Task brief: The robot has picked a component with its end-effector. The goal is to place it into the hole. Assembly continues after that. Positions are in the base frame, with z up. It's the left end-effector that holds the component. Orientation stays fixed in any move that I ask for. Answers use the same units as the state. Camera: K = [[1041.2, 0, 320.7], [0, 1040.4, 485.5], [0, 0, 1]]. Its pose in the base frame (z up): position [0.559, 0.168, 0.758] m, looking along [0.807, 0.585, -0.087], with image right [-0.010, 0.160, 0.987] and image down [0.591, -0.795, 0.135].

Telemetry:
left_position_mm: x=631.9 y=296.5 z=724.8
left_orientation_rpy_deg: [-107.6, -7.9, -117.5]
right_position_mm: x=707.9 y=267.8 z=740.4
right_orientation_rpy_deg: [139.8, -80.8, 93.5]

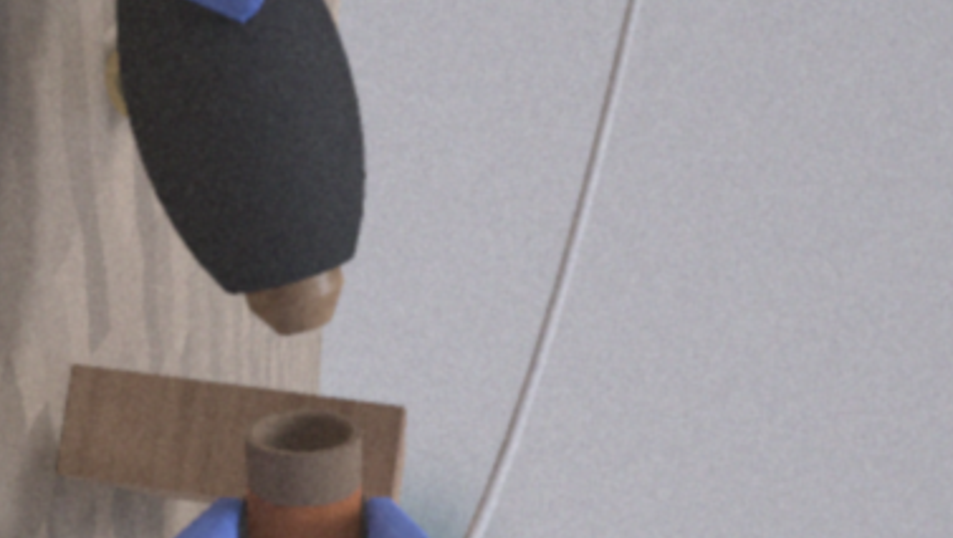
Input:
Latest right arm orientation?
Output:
[139.8, -80.8, 93.5]

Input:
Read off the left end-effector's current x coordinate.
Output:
631.9

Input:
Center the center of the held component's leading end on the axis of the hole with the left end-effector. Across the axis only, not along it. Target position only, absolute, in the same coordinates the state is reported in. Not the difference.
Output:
x=635.9 y=304.2 z=723.0
